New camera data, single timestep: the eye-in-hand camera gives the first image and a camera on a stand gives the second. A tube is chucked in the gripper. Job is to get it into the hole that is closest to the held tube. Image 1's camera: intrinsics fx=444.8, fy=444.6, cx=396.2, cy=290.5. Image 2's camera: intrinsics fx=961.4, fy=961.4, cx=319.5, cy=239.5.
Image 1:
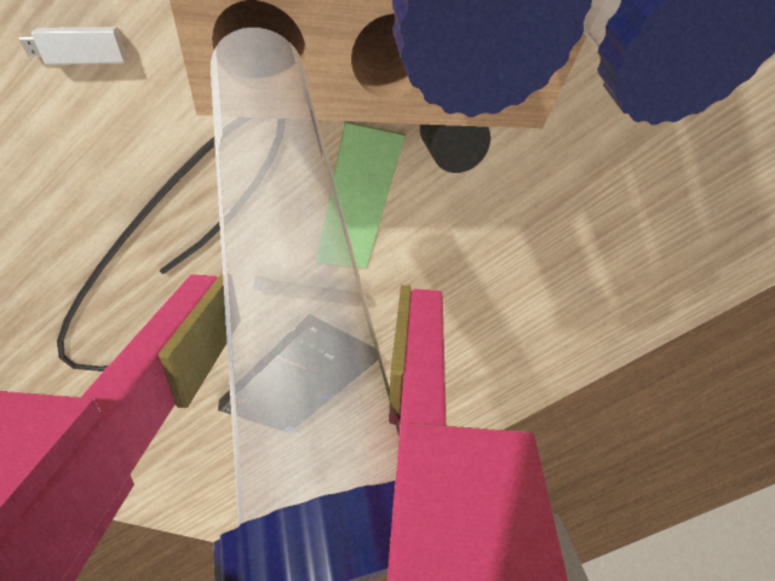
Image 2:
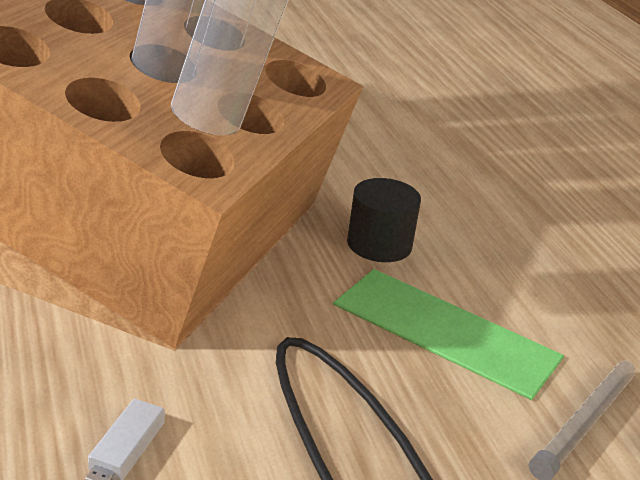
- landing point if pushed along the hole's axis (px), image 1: (259, 44)
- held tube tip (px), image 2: (205, 117)
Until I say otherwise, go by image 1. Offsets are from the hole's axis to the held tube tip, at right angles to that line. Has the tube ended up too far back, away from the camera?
No
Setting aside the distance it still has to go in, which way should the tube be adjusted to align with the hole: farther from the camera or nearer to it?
Farther
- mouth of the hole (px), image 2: (197, 154)
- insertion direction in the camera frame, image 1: [-0.16, -0.82, 0.55]
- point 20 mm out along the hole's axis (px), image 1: (259, 82)
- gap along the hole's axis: 17.5 mm
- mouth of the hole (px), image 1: (260, 49)
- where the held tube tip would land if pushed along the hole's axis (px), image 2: (194, 152)
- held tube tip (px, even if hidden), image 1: (259, 73)
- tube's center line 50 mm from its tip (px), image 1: (276, 180)
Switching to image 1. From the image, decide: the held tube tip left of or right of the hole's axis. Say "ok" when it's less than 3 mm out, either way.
ok
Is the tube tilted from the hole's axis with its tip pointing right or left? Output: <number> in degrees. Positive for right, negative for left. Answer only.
-5.7
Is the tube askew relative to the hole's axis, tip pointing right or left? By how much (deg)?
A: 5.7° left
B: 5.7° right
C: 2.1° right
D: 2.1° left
A
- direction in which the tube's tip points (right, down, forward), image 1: [-0.26, -0.81, 0.53]
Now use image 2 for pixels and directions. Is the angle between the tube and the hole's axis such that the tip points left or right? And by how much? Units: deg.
left, 1.9°
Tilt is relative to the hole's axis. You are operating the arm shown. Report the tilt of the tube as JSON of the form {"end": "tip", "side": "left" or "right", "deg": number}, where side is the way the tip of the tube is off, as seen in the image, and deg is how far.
{"end": "tip", "side": "left", "deg": 1.9}
